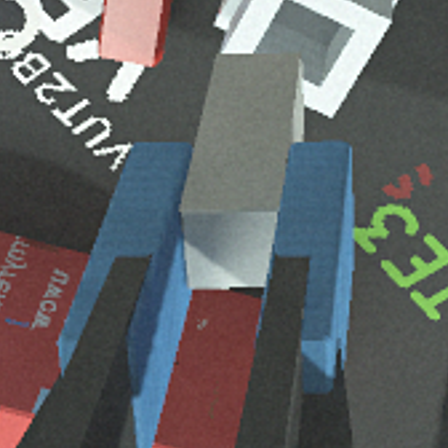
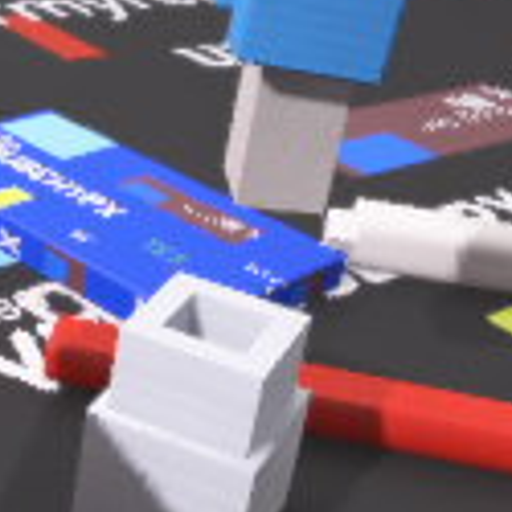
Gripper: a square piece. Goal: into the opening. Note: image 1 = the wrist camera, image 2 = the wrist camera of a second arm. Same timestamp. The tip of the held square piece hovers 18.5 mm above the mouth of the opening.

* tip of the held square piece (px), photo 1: (261, 87)
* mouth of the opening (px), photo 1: (303, 42)
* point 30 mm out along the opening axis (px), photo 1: (275, 166)
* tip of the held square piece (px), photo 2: (272, 191)
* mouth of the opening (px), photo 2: (218, 321)
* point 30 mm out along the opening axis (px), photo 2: (259, 115)
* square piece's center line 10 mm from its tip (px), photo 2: (286, 122)
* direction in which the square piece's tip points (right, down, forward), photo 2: [-0.15, 0.88, 0.46]
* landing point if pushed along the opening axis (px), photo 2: (247, 312)
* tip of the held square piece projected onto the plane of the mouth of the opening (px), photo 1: (279, 17)
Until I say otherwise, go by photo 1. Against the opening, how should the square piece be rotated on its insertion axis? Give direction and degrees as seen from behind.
Clockwise 28°
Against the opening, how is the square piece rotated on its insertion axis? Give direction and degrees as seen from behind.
Anticlockwise 28°
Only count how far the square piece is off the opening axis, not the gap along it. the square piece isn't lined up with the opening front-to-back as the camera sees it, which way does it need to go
back, away from the camera
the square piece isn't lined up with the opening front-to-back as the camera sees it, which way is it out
forward, toward the camera
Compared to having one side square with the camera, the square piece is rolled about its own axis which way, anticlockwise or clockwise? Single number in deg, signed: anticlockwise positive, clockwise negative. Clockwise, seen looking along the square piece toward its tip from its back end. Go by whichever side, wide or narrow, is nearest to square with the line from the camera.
11
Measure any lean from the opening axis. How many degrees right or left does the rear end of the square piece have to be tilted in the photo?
3° left.
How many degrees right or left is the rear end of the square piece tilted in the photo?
3° right.
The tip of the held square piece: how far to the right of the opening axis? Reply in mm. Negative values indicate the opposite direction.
-4.4
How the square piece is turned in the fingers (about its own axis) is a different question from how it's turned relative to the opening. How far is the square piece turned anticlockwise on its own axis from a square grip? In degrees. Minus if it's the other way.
0
